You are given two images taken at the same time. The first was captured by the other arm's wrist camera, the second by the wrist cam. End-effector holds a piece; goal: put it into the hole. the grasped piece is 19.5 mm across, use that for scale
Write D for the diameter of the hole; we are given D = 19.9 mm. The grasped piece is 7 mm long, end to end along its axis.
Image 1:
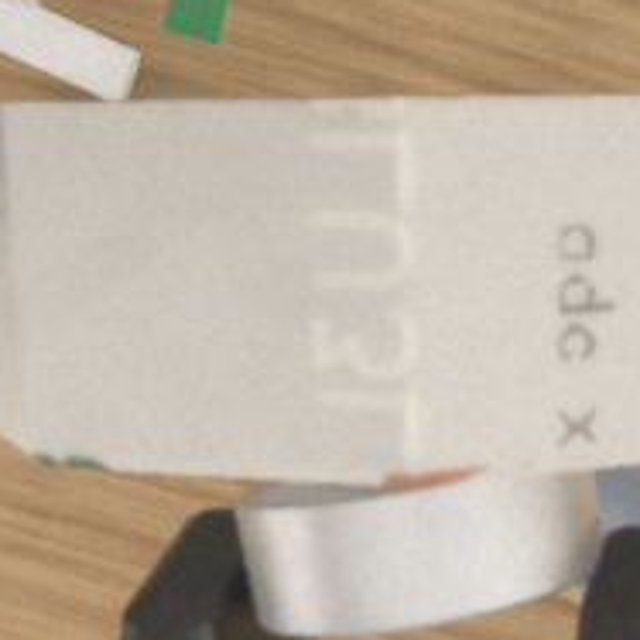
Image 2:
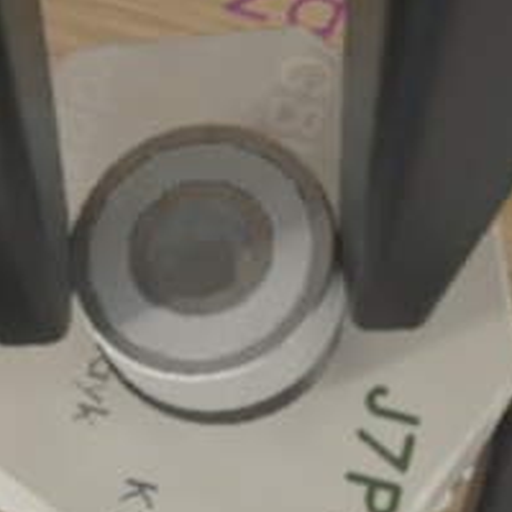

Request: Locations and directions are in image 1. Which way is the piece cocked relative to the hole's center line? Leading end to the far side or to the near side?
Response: Far side
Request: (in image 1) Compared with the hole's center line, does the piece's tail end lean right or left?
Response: Right
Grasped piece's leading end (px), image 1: [410, 467]
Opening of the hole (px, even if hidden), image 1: [409, 408]
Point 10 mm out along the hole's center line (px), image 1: [413, 589]
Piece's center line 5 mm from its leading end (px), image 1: [427, 557]
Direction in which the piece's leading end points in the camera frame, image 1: [-0.18, -0.95, -0.26]
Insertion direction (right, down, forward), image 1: [-0.01, -0.95, -0.31]
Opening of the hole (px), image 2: [218, 303]
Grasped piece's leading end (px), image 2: [217, 286]
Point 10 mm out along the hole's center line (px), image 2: [216, 248]
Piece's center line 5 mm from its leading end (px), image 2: [205, 259]
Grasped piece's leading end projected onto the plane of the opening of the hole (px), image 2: [218, 303]
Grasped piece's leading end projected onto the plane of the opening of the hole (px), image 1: [409, 408]
